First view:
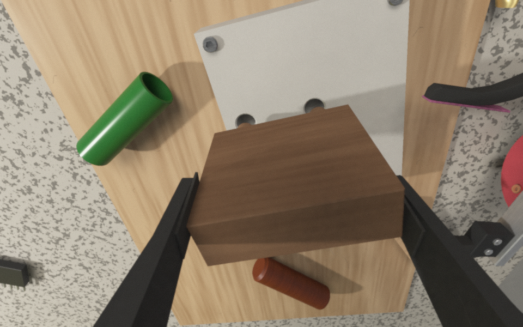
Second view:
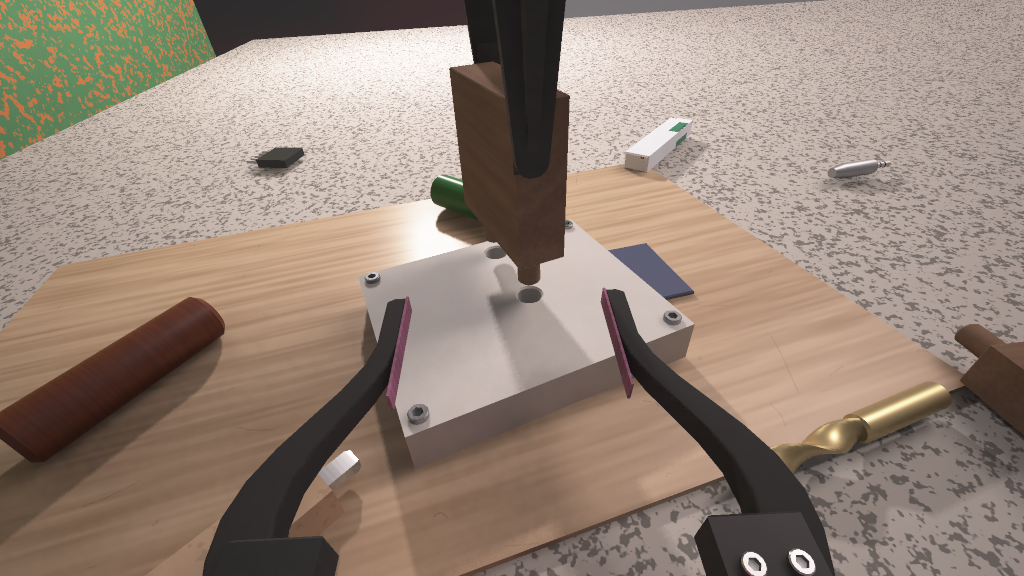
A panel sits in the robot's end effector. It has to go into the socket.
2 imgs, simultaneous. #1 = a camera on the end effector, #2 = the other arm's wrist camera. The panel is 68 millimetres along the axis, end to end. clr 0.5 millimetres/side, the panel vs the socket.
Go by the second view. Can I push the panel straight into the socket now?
Yes. It's lined up and straight, so push it straight in.

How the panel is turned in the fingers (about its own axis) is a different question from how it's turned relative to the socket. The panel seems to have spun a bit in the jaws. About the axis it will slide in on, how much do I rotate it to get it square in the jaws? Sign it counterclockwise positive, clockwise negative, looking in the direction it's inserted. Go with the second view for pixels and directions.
-12.4°

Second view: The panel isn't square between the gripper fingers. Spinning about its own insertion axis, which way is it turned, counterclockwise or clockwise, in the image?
counterclockwise
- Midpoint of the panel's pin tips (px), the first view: (281, 122)
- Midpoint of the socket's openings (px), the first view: (279, 116)
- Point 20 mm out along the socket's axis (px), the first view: (282, 135)
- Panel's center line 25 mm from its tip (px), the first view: (284, 150)
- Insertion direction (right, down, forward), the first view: [0.00, -0.55, 0.83]
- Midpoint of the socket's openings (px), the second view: (511, 271)
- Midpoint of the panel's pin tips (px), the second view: (510, 257)
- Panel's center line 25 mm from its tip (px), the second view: (508, 202)
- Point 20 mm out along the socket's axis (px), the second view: (509, 230)
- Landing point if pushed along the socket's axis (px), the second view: (511, 272)
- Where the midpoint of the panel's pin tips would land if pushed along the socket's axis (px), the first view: (280, 116)

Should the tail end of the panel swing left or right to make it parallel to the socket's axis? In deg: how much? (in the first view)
0.0°

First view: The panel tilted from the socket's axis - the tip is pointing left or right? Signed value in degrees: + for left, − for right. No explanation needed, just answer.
0.0
